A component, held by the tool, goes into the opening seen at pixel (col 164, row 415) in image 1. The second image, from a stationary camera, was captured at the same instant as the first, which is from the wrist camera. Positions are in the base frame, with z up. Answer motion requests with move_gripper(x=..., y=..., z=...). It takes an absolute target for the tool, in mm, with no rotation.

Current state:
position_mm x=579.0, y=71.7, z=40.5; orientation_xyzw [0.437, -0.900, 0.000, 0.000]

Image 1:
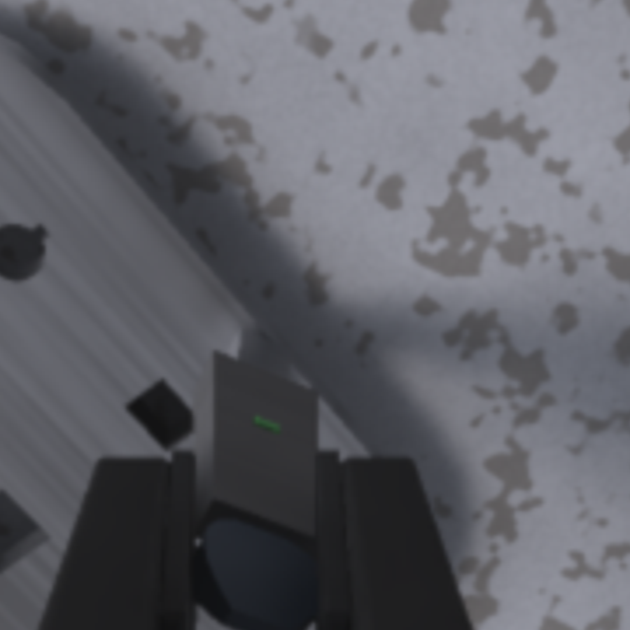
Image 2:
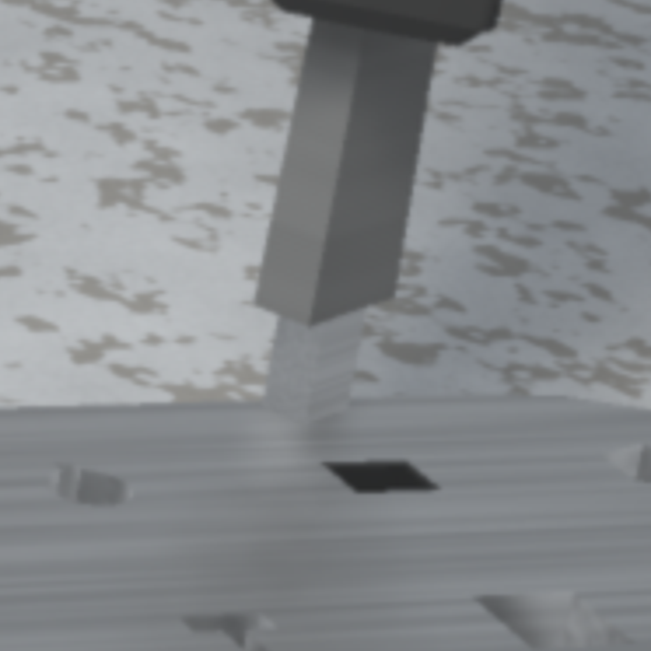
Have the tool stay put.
move_gripper(x=579.0, y=71.7, z=40.5)
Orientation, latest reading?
[0.437, -0.900, 0.000, 0.000]
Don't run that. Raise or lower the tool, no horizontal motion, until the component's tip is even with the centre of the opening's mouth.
move_gripper(x=579.0, y=71.7, z=40.3)
